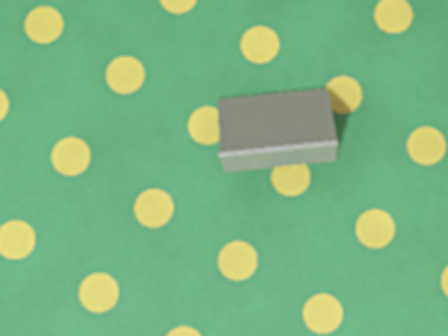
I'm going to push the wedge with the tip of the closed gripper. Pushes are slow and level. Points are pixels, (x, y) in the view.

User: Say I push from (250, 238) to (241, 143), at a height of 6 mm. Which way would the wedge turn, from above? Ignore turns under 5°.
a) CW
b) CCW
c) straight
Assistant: a
